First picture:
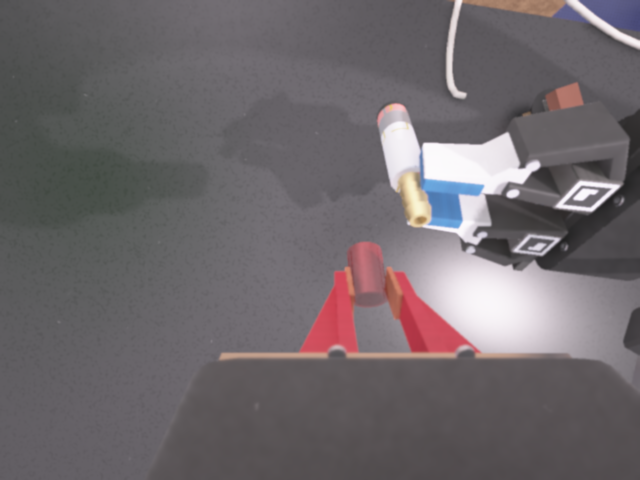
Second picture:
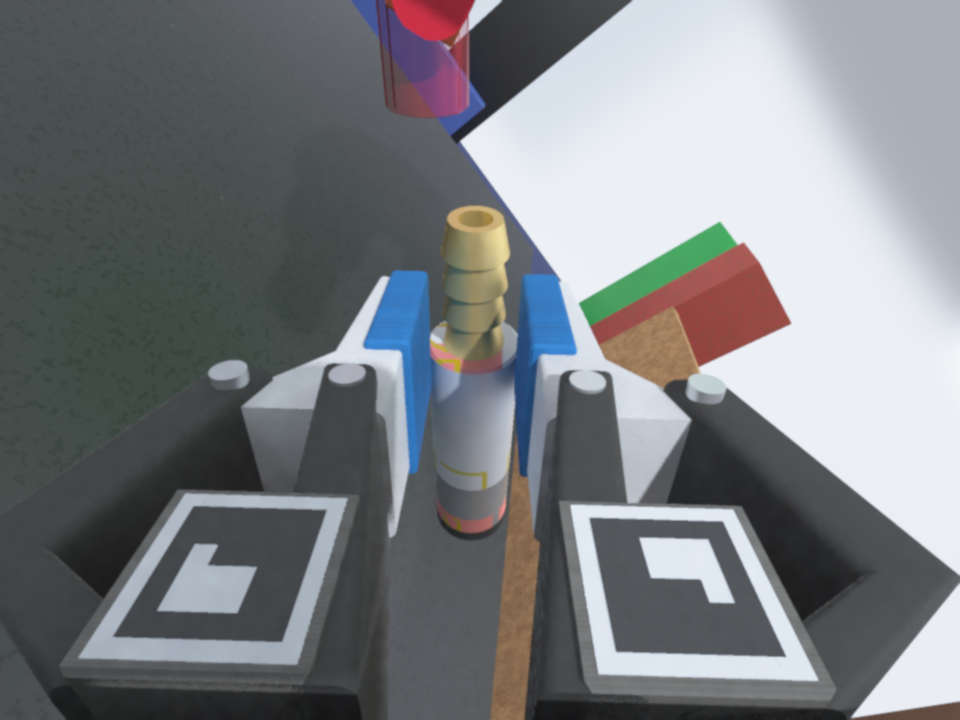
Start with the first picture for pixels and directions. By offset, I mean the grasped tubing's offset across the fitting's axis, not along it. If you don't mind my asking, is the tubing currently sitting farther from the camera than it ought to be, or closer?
farther
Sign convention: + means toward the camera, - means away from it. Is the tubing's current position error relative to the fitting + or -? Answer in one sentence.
The error is -.
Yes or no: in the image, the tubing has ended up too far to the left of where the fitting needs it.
Yes
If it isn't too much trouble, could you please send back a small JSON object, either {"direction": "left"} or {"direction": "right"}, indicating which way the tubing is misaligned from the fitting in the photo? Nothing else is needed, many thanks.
{"direction": "left"}
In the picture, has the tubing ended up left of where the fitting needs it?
Yes
